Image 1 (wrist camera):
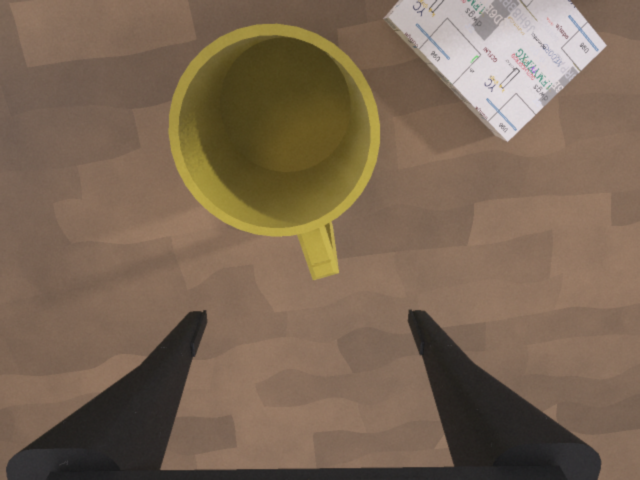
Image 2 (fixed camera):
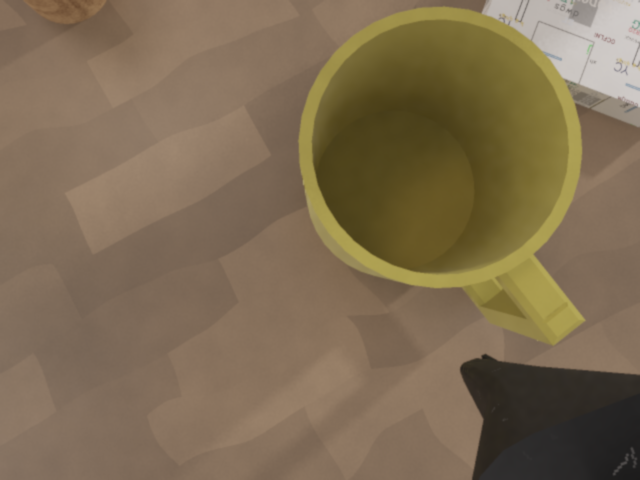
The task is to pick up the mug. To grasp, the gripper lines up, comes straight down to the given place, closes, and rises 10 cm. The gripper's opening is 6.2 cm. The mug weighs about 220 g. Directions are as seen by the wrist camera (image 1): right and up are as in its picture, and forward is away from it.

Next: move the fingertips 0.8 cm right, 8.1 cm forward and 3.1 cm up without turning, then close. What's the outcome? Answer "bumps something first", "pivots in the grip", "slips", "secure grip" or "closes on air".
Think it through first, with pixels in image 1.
Open fingertips: (264, 224) and (394, 224)
Their height above the table: 5.3 cm
Way in: clear.
The fingers overlap it by 2.8 cm from their tips.
Width at the pads: 1.4 cm
Once gripped, the pads press on it head-on.
Weight: about 220 g
Center of mass: (286, 130), 4.4 cm horizontally from the middle of where it's gripped
The pads can hold that.
Answer: secure grip
